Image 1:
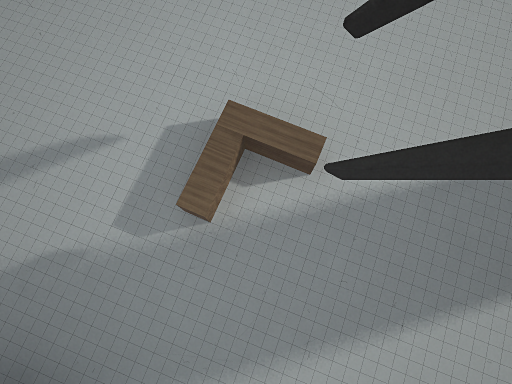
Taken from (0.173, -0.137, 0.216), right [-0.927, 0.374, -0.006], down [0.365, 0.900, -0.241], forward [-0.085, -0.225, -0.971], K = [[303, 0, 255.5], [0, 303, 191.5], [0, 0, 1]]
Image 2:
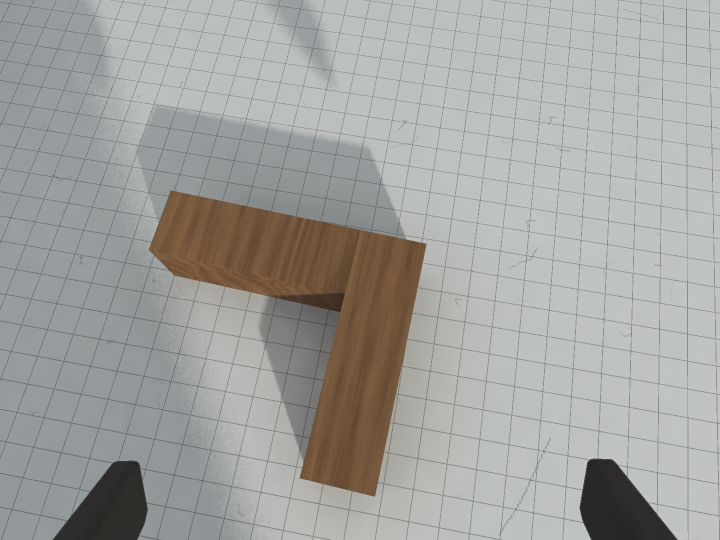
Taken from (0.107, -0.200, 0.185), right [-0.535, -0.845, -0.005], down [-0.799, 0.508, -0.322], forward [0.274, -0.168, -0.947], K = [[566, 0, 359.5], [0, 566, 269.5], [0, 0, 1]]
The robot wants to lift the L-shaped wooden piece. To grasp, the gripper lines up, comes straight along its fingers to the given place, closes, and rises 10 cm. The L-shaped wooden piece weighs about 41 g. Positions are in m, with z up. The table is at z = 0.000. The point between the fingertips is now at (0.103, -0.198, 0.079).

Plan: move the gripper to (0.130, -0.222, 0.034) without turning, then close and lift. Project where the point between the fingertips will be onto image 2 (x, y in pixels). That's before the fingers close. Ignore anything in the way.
(381, 339)

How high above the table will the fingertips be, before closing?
0.034 m

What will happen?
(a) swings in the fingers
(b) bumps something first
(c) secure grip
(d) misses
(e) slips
d

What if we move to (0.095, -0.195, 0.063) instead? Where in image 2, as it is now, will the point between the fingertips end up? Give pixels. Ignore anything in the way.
(373, 531)

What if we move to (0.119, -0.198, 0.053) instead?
(324, 416)
